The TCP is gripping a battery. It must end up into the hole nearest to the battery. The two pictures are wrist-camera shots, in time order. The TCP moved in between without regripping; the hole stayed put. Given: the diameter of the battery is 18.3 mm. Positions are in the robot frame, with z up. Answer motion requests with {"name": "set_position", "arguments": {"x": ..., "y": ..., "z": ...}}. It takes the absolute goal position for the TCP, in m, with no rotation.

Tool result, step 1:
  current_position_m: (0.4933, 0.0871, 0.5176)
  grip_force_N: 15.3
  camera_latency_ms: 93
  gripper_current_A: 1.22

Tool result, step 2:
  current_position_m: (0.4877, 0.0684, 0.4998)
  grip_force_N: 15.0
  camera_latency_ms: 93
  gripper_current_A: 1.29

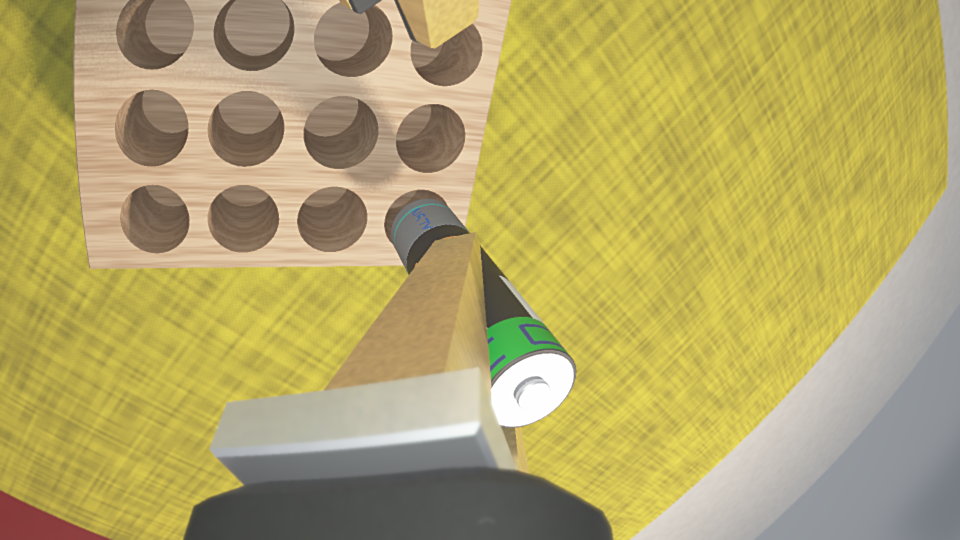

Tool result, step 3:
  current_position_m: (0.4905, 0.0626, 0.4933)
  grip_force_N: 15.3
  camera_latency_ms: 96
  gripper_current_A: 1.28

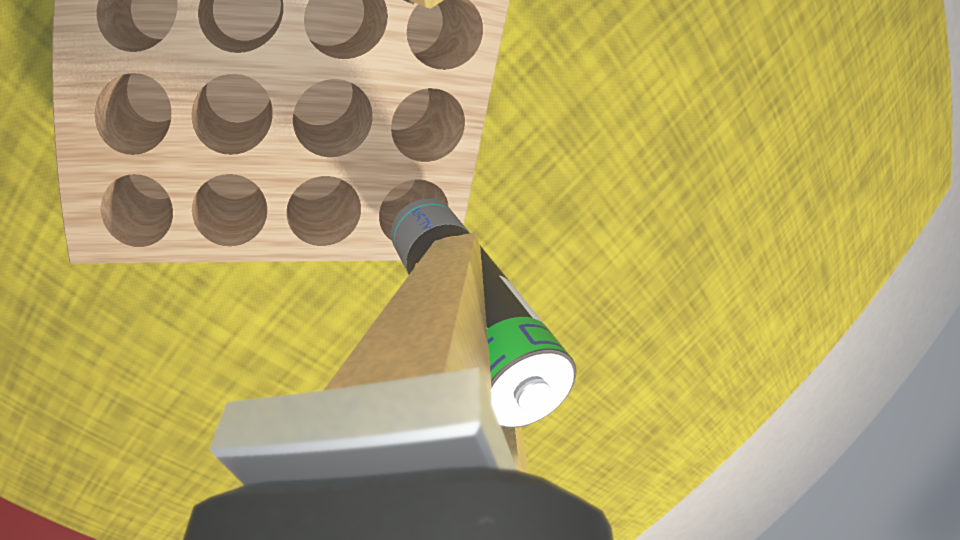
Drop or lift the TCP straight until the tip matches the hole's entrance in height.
{"name": "set_position", "arguments": {"x": 0.4905, "y": 0.0626, "z": 0.4829}}
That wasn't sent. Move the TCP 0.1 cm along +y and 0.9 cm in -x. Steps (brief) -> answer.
Now at (0.4905, 0.0626, 0.4933)
Move by (-0.0090, 0.0010, 0.0000)
x: 0.4905 - 0.0090 = 0.4815
y: 0.0626 + 0.0010 = 0.0636
z: 0.4933 + 0.0000 = 0.4933
Answer: {"name": "set_position", "arguments": {"x": 0.4815, "y": 0.0636, "z": 0.4933}}
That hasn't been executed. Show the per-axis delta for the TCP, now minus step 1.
(-0.0028, -0.0245, -0.0243)
